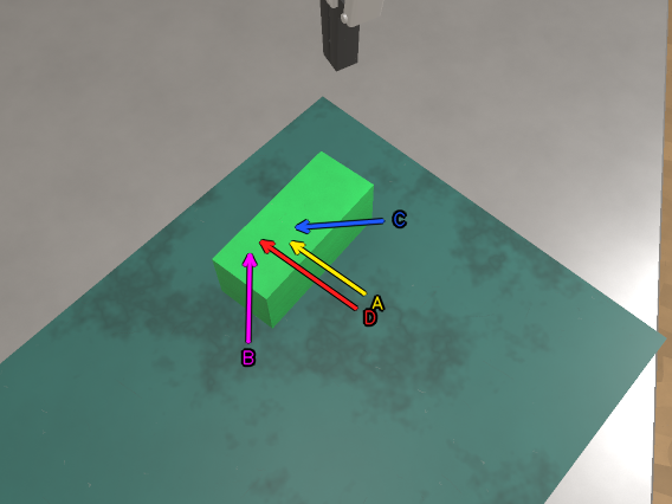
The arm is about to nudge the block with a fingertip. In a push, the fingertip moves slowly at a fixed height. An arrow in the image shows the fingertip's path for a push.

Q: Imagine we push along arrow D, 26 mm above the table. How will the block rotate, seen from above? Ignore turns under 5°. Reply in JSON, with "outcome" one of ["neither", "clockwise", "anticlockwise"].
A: {"outcome": "clockwise"}
